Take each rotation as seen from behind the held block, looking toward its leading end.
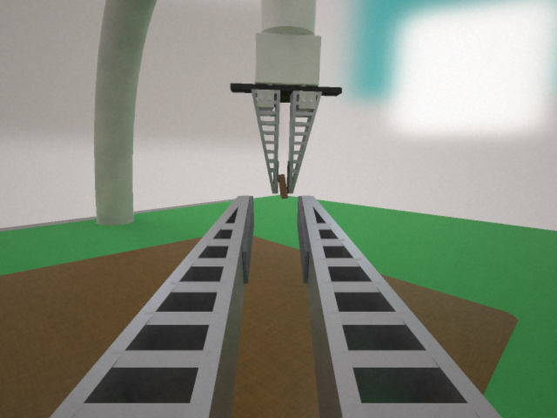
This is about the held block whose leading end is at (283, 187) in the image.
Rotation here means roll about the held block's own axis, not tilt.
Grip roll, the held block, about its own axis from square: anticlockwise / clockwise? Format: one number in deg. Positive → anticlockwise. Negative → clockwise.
-10.2
